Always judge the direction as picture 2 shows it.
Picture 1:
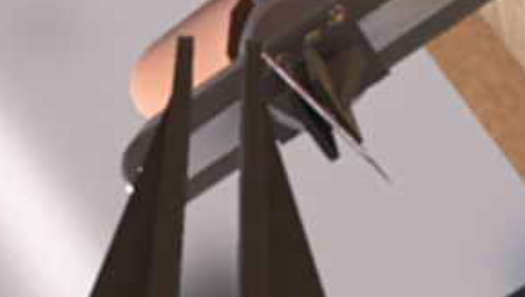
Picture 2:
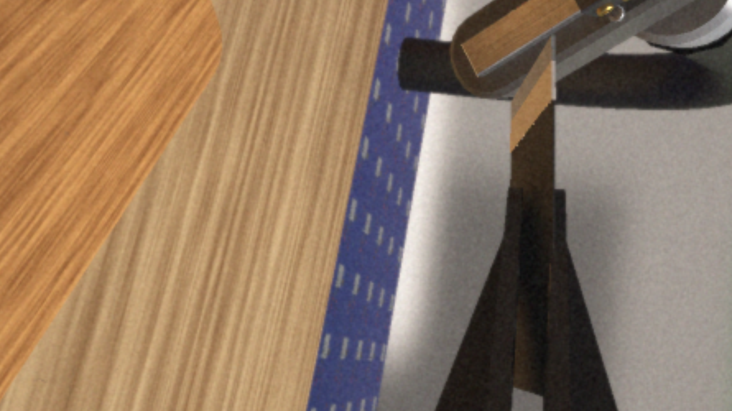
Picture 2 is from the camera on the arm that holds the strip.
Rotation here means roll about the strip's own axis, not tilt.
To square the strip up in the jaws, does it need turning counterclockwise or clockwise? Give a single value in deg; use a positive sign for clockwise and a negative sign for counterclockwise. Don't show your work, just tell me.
-13
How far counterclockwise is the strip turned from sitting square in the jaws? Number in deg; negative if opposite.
-13
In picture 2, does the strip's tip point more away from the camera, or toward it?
Away
